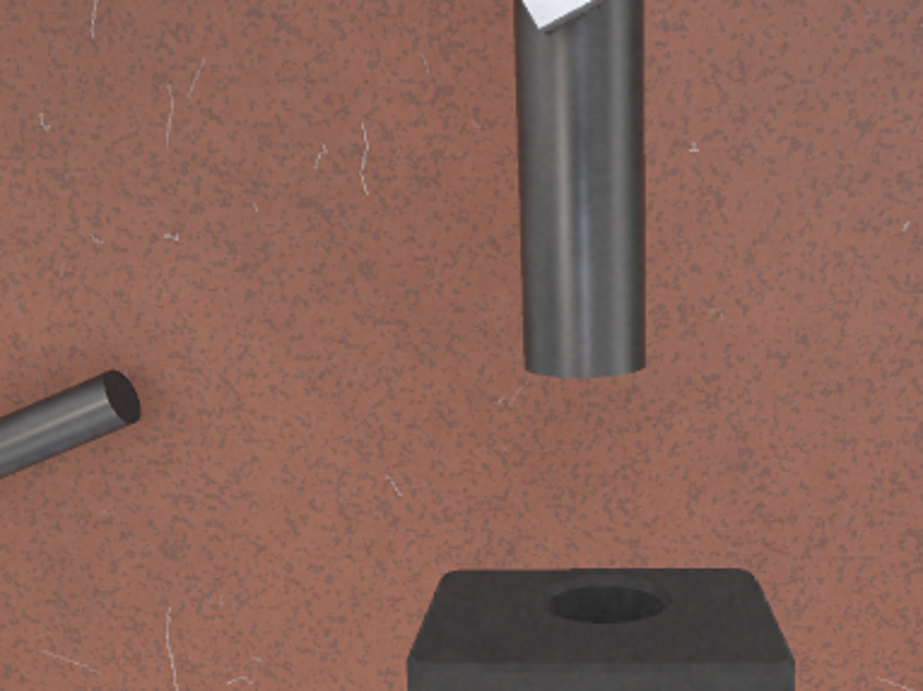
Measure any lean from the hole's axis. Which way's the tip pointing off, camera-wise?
Away from the camera.
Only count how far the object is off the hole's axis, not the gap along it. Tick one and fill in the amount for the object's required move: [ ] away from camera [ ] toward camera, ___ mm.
Away from camera, 5.2 mm
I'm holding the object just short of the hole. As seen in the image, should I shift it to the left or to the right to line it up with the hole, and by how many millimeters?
To the right, 1.8 mm
